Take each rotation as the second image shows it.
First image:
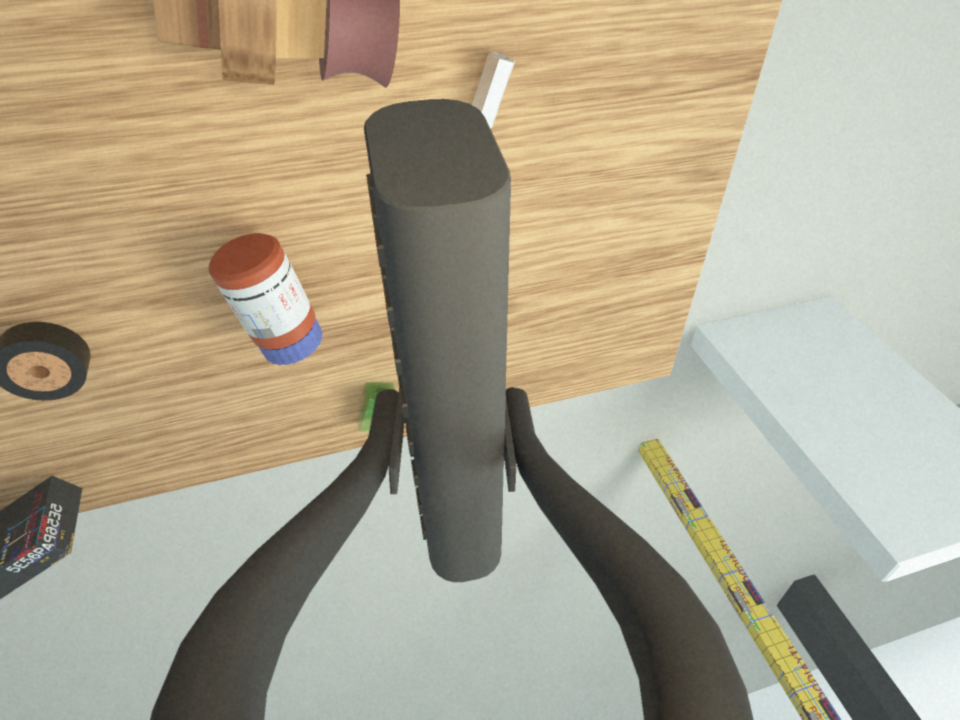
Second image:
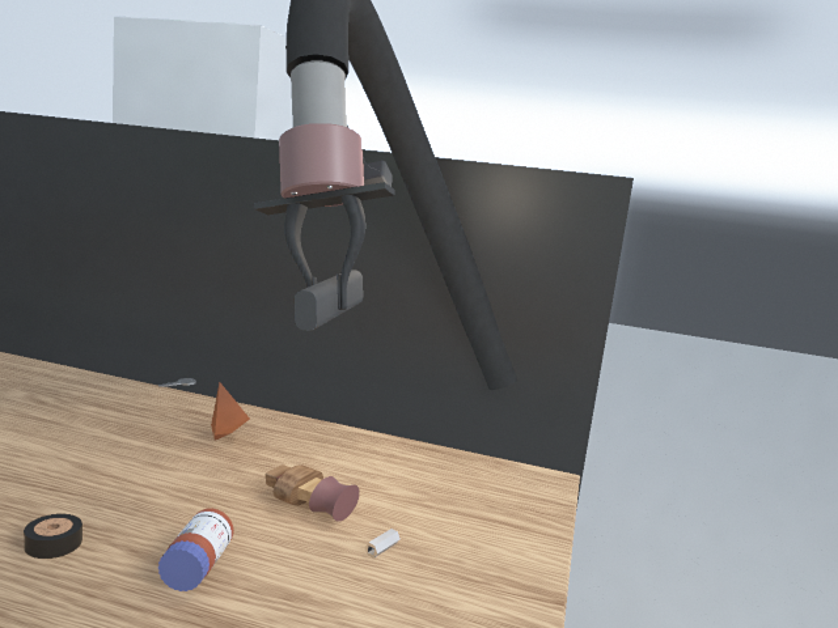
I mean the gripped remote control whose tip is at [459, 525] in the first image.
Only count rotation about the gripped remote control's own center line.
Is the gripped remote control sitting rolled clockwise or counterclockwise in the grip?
clockwise
